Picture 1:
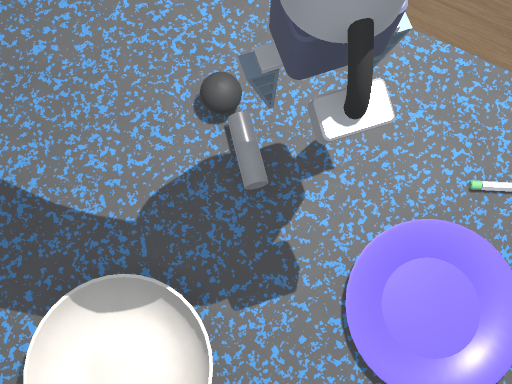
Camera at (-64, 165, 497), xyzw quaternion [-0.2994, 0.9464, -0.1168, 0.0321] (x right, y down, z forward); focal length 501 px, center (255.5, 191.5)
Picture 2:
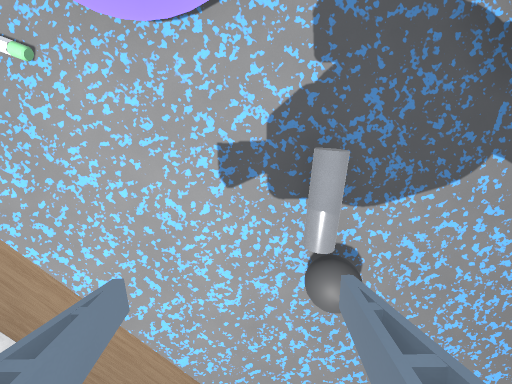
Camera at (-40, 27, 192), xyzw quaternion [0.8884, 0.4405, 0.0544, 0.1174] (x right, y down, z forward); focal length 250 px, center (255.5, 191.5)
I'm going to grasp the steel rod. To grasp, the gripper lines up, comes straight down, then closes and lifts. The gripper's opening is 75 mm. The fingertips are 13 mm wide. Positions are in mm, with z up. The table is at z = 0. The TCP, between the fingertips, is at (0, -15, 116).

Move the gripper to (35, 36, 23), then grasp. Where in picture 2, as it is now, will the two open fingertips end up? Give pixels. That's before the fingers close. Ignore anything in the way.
(279, 205) and (386, 203)

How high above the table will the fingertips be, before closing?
23 mm

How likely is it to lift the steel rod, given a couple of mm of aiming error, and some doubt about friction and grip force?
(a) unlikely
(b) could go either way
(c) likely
a

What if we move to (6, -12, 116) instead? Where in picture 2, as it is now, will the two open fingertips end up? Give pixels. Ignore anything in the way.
(143, 301) and (355, 298)

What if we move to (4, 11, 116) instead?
(188, 262) and (410, 258)

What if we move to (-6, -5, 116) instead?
(134, 268) and (354, 264)

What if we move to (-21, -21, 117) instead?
(66, 262) and (290, 258)

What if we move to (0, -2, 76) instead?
(185, 229) and (335, 226)

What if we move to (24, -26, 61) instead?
(189, 270) and (316, 268)
